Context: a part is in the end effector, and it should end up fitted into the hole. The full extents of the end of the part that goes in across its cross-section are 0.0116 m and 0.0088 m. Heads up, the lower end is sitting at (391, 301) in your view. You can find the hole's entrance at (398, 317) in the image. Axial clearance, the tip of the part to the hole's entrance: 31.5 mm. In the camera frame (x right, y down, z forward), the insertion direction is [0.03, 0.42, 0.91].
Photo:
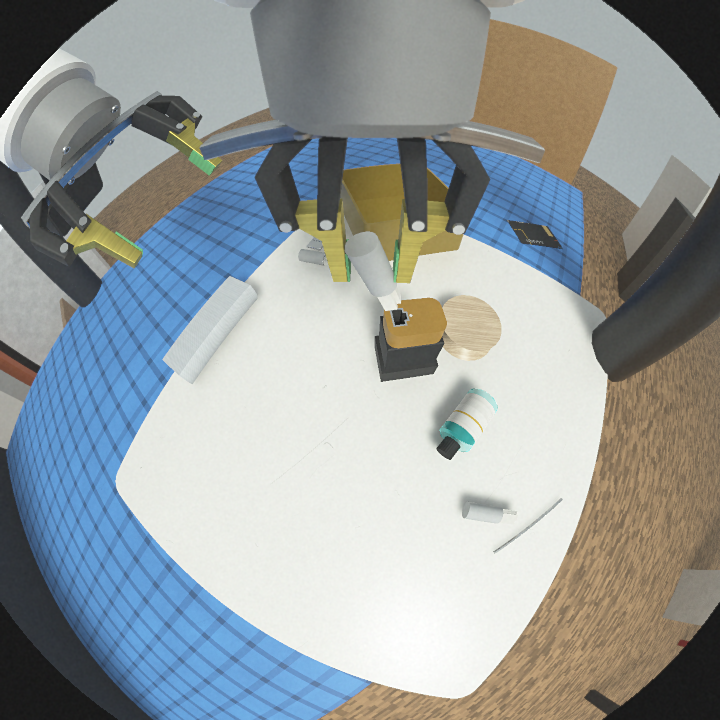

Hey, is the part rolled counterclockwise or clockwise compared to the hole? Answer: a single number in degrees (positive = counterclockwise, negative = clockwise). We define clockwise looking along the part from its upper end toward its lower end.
-10
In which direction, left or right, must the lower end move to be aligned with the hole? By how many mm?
5.5 mm right
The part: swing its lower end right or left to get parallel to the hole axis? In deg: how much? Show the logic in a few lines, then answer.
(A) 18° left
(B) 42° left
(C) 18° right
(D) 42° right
Lower end at (391, 301)
30 mm back along its center line: (373, 267)
If it were straight, that would be at (395, 261)
The difference has a component of 20.9 px left
At about 2.24 px/mm, that's 20.9 / 2.24 = 9.3 mm
Its upper end leans asin(9.3 / 30) = 18° that way, so its lower end points right
Answer: A
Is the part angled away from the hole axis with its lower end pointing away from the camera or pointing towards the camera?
Away
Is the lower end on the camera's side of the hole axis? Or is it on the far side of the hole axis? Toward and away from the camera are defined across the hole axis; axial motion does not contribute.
Camera's side
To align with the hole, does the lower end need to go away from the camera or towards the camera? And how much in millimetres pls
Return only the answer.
11.8 mm away
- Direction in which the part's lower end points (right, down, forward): [0.36, 0.33, 0.87]
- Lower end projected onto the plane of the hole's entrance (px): (387, 331)
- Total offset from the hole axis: 13.0 mm
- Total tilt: 20°
